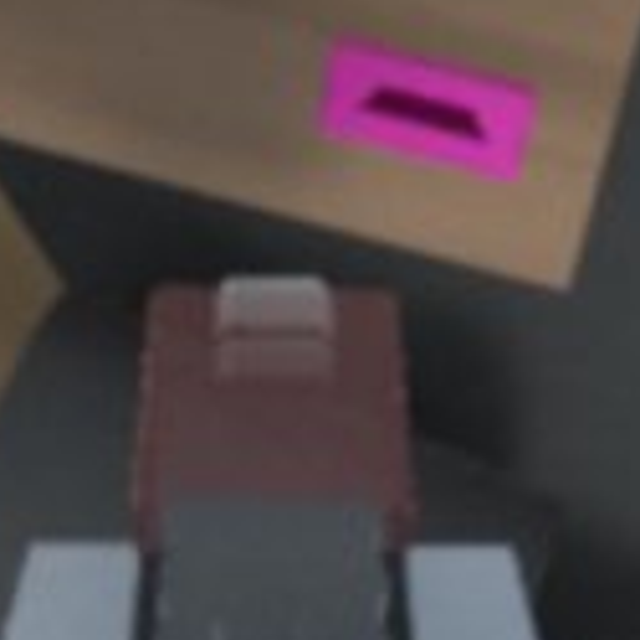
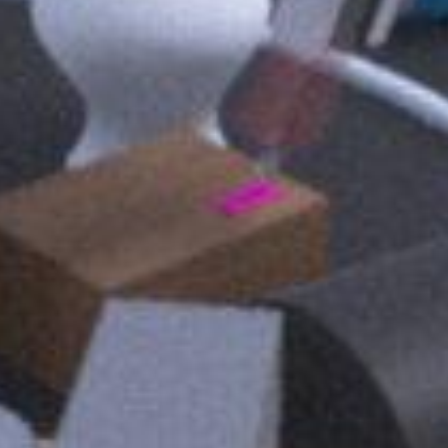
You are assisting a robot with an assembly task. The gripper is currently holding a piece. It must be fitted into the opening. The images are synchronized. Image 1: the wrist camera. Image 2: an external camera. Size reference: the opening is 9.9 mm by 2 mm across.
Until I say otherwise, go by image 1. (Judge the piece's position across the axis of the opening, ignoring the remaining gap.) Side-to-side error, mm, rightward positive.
-9 mm
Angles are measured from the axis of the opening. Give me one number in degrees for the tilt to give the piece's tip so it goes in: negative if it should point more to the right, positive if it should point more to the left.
-10°
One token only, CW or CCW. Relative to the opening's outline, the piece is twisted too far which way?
CCW
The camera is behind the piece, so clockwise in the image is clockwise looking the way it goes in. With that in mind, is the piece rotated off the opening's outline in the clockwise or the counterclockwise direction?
It's rotated off in the counterclockwise direction.
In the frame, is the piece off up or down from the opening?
down
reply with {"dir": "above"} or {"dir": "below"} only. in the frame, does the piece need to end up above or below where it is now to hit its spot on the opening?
{"dir": "above"}
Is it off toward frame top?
No
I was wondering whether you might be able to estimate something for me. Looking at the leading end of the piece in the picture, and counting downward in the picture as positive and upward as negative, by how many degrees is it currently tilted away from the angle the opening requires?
-13°
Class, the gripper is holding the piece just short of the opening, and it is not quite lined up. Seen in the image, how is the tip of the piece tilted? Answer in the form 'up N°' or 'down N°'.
up 13°
